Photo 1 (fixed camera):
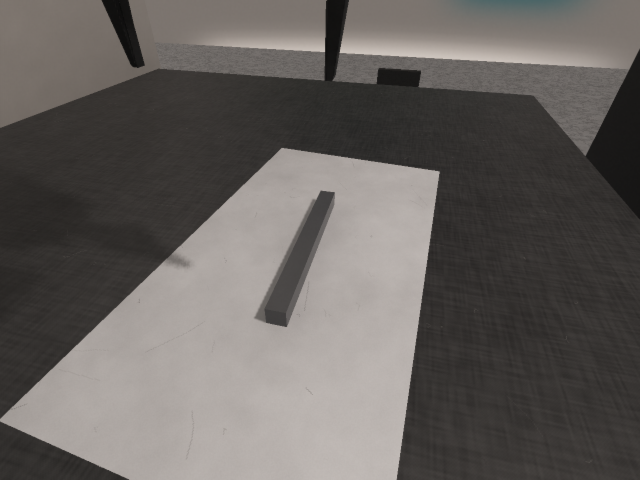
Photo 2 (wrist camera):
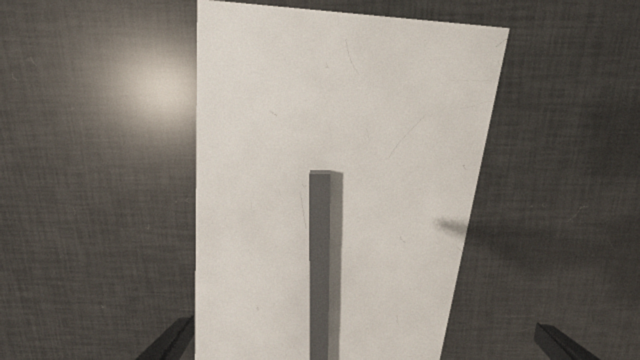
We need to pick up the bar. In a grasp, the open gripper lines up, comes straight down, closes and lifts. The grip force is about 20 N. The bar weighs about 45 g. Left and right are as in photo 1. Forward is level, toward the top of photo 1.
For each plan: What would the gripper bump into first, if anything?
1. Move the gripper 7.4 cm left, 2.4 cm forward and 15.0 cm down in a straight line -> Nothing
